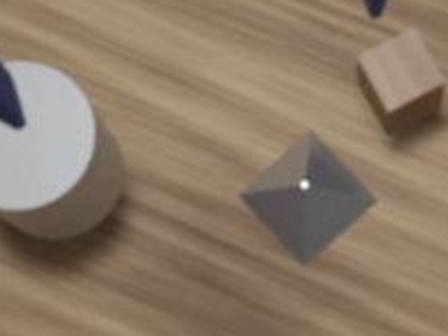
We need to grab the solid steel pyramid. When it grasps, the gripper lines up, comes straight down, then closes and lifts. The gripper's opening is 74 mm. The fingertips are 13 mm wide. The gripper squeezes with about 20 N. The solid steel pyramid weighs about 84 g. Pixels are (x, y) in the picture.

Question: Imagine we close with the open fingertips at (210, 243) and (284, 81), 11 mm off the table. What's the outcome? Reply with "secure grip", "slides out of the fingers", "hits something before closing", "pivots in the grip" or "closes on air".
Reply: closes on air
